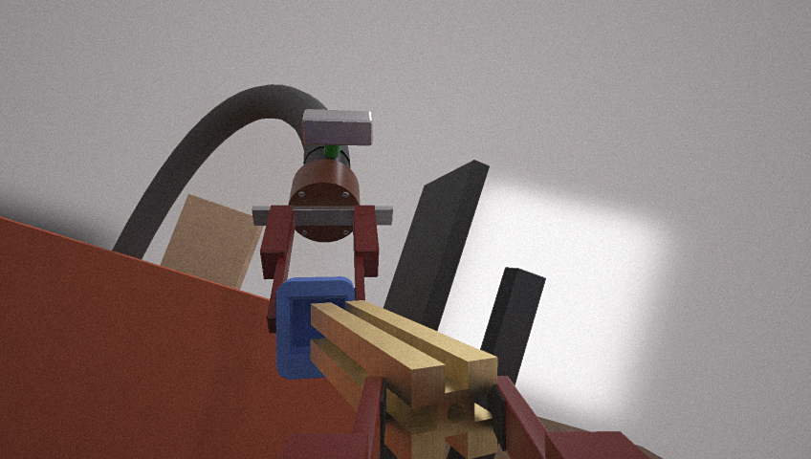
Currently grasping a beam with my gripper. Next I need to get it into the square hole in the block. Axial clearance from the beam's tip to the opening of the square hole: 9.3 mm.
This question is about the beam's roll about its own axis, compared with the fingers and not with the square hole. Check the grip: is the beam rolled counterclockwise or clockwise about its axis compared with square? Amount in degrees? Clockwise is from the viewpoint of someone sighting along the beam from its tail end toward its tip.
0°
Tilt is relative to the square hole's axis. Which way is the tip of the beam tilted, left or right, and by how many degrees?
Left, 17 degrees
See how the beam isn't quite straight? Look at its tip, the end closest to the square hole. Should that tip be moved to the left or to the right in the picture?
Right
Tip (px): x=337, y=329
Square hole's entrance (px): x=317, y=326
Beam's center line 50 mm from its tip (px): x=369, y=351
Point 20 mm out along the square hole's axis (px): x=314, y=334
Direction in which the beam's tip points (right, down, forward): [-0.43, 0.00, 0.90]
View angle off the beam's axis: 20°
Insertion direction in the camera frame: [-0.14, 0.01, 0.99]
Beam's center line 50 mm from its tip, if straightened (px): x=335, y=353
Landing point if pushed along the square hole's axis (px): x=338, y=325
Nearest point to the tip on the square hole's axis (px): x=316, y=330
